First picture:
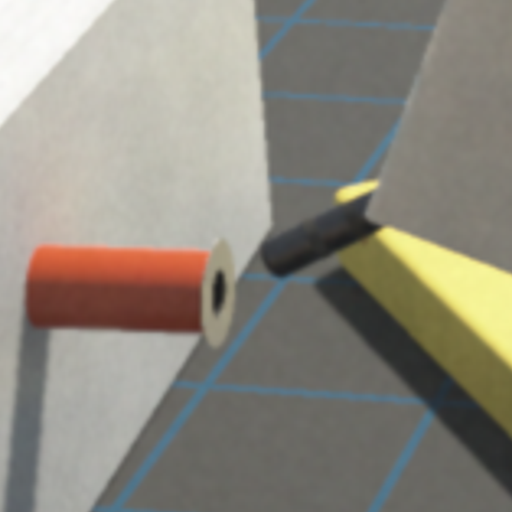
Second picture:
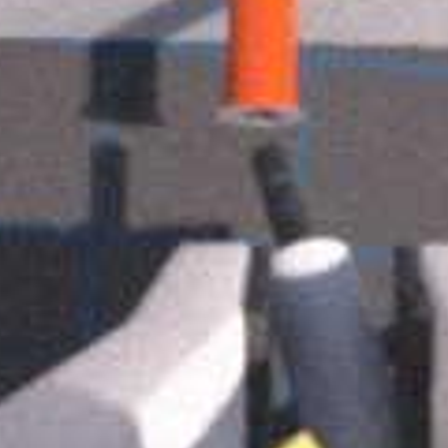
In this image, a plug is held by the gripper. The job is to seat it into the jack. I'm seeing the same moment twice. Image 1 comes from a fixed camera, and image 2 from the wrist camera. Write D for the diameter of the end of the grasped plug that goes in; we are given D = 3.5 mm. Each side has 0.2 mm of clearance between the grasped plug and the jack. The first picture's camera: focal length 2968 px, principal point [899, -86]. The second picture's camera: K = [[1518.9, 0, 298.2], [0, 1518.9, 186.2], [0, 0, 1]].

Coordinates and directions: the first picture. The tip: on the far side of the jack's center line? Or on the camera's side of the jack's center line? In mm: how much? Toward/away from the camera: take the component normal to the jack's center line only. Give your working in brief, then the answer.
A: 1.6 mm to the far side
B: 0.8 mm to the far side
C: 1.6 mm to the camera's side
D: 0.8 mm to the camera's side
The first picture: tip at [267, 262], jack at [218, 293]
The second picture: tip at [266, 150], jack at [260, 115]
Let g be the gap along the axis, d the offset away from the first picture's camera, and s the offset downward in the first picture
s ≈ -2.6 mm
In the first picture it looks 3.8 mm out along the axis: 0.96 g + 0.29 d = 3.8
In the second picture it looks 0.6 mm across the axis (right is positive): 0.86 d - 0.5 s = 0.6
Solving: g = 4.2 mm, d = -0.8 mm
So: D
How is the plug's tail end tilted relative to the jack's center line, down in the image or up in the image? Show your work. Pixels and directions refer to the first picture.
Tip at [267, 262]
10 mm back along its center line: [377, 209]
If it were straight, that would be at [387, 267]
The difference has a component of 57.8 px up in the image
At about 12.33 px/mm, that's 57.8 / 12.33 = 4.7 mm
Its tail end leans asin(4.7 / 10) = 28° that way, so its tip points down in the image
So: Up
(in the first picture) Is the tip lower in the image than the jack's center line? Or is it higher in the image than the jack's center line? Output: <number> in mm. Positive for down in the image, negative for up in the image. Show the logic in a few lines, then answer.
Tip at [267, 262], jack at [218, 293]
Gap along the axis ≈ 4.2 mm
Pushed straight in, it lands at [217, 261]
Its miss has a component of 32.0 px up in the image
Scale that way ≈ 12.31 px/mm
Offset = 32.0 / 12.31 = 2.6 mm
So: -2.6
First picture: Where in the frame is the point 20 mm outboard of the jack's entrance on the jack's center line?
[458, 301]
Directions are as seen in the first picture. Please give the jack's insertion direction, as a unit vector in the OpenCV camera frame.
[-1.00, -0.03, 0.08]
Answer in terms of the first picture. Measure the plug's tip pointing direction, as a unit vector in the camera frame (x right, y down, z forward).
[-0.90, 0.44, -0.01]
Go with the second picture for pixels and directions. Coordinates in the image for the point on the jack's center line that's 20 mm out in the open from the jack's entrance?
[259, 316]
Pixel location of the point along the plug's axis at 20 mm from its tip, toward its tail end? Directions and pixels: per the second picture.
[322, 323]
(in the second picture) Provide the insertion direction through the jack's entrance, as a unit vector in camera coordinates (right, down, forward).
[0.00, -0.98, 0.20]
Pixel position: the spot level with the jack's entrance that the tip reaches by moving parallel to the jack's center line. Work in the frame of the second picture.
[266, 108]
